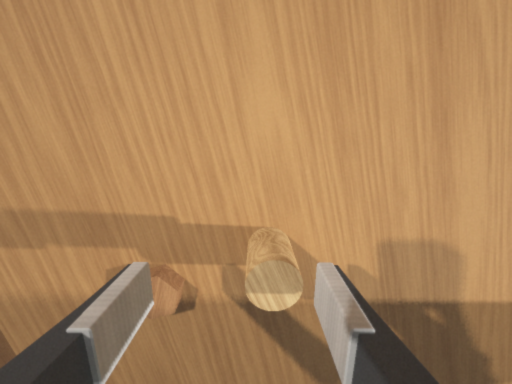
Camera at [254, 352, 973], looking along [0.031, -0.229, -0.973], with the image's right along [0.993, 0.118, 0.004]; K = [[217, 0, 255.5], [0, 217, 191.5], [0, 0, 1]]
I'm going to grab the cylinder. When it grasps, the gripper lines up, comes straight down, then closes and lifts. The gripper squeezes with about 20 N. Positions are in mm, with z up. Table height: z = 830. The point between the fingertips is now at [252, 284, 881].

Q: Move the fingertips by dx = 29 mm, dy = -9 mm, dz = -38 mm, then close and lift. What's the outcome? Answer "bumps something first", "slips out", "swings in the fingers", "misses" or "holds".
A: holds
